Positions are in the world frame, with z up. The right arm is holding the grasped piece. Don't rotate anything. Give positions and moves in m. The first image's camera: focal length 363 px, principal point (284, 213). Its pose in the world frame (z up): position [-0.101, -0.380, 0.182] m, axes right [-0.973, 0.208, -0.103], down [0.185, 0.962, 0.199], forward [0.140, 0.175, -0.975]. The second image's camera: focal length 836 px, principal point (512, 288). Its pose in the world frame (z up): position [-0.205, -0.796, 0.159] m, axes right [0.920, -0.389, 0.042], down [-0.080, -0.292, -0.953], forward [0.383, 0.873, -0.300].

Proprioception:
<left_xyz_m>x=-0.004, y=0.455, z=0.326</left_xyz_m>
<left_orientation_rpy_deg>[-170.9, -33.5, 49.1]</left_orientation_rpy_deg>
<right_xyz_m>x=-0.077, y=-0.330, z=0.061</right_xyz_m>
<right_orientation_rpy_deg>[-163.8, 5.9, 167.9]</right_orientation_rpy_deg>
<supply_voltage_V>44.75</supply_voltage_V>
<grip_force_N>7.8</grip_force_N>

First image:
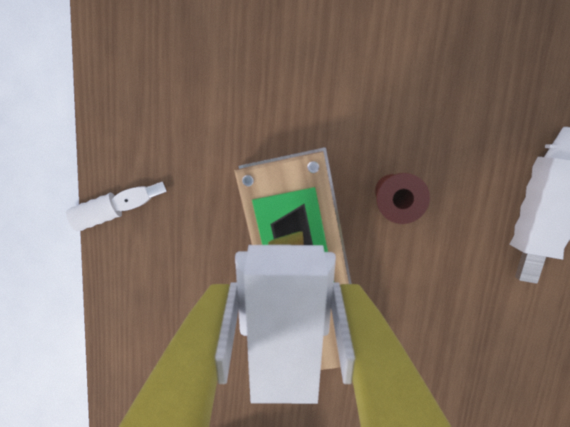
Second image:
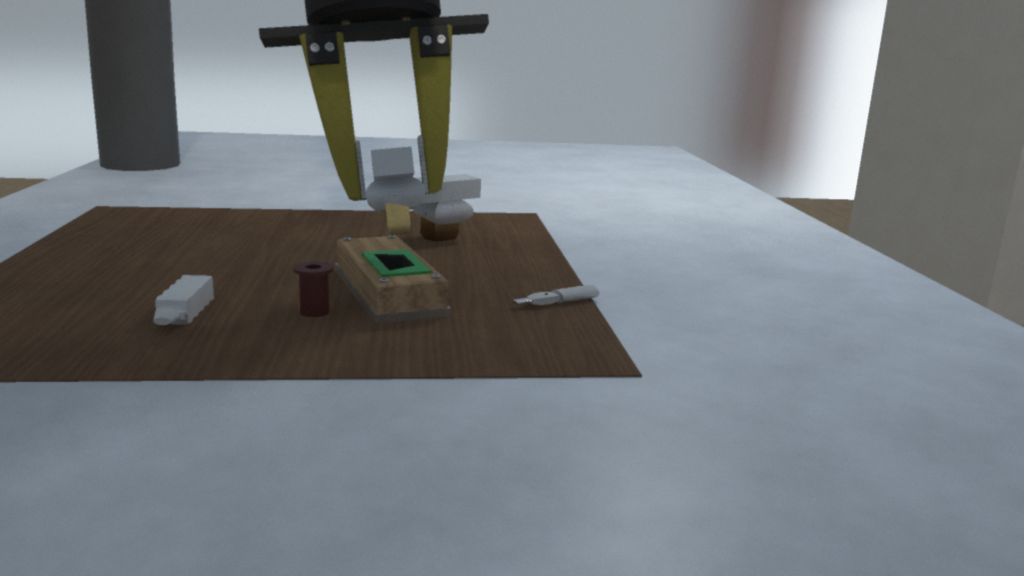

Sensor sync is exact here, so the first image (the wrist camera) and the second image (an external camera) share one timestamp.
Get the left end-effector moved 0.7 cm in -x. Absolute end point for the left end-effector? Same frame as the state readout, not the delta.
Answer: x=-0.011, y=0.455, z=0.326
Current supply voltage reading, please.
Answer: 44.75 V
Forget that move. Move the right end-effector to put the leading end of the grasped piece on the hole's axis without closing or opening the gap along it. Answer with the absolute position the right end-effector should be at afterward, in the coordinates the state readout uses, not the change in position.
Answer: x=-0.080, y=-0.330, z=0.061
